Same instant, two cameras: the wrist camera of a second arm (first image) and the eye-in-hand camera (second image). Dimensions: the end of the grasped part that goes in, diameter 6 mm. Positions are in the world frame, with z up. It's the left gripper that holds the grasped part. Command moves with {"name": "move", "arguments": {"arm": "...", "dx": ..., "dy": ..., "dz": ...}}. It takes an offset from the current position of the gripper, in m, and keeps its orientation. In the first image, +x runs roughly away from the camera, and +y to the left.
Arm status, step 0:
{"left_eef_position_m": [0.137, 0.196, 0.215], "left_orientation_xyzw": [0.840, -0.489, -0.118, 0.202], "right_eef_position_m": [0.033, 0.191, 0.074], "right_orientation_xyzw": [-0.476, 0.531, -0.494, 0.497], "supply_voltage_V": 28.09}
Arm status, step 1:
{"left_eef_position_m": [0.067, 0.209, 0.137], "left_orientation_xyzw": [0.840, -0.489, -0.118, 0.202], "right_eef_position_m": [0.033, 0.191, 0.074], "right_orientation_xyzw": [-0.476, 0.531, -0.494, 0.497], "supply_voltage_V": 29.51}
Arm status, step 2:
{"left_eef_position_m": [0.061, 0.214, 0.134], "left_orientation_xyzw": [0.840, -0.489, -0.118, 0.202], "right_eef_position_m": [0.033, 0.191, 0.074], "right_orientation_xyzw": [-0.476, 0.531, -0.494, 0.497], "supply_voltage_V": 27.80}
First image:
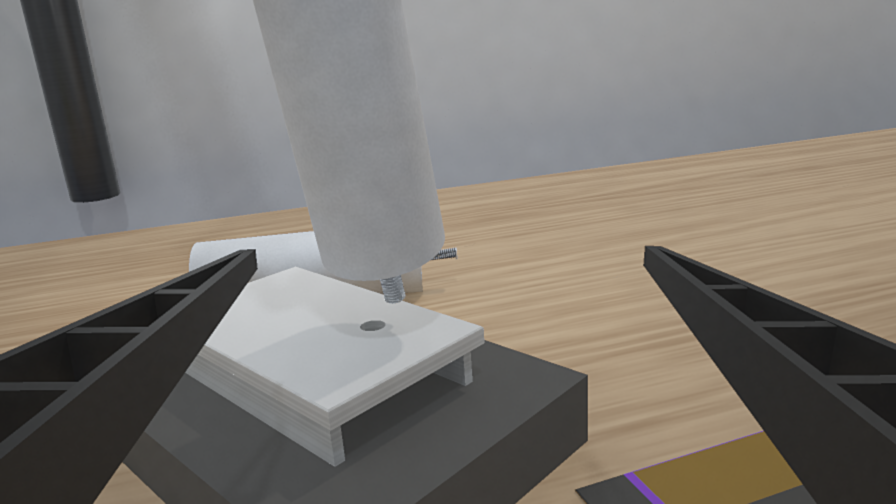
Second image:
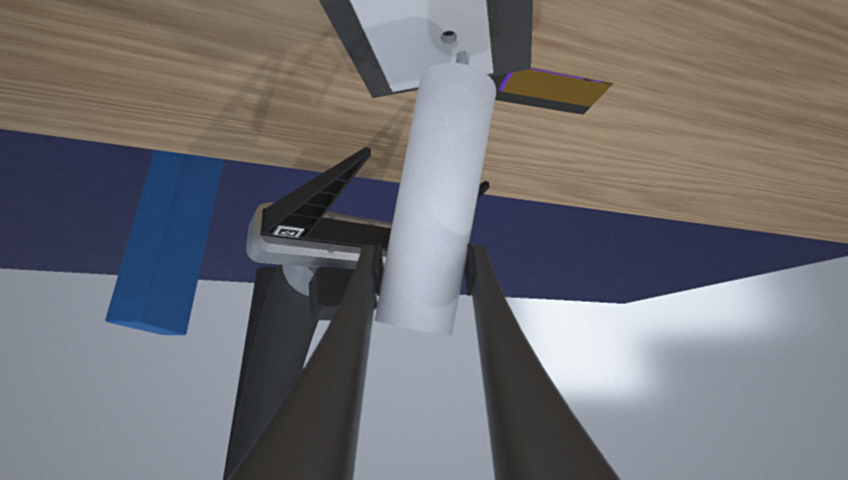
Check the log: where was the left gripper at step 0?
[0.137, 0.196, 0.215]
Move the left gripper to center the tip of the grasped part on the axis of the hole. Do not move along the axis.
{"name": "move", "arguments": {"arm": "left", "dx": -0.001, "dy": 0.007, "dz": 0.000}}
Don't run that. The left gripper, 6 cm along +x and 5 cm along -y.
{"name": "move", "arguments": {"arm": "left", "dx": 0.060, "dy": -0.050, "dz": 0.000}}
